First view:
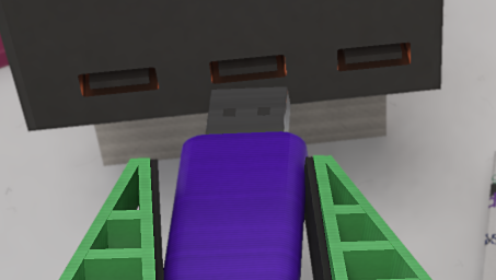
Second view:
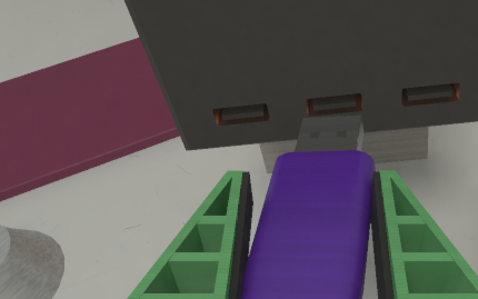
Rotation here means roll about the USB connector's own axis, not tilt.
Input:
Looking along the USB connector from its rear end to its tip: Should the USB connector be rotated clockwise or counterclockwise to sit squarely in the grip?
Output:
clockwise
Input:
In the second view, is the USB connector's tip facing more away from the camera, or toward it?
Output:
away
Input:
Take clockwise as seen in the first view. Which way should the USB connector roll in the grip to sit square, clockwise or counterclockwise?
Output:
clockwise
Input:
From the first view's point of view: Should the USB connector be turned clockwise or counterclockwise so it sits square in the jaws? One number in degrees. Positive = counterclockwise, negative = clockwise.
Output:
-10.6
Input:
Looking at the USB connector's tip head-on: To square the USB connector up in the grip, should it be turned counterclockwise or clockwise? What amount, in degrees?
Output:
10.6° counterclockwise
